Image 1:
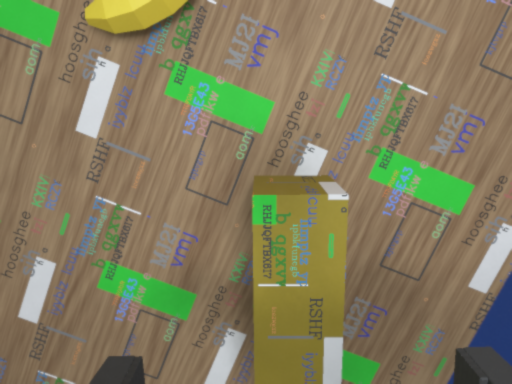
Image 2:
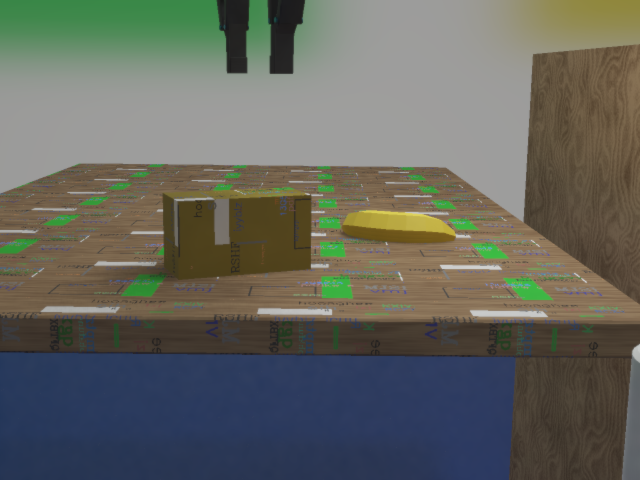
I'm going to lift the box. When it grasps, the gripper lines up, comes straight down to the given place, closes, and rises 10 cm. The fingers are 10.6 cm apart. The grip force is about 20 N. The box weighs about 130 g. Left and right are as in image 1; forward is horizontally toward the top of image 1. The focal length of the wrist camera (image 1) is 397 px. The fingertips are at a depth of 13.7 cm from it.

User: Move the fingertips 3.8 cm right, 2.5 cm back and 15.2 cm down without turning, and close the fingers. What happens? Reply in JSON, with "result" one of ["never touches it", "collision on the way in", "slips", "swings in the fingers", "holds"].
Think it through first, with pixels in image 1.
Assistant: Open fingertips: (258, 271) and (403, 267)
Their height above the table: 3.2 cm
Way in: a finger hits the box at (256, 284).
Answer: {"result": "collision on the way in"}
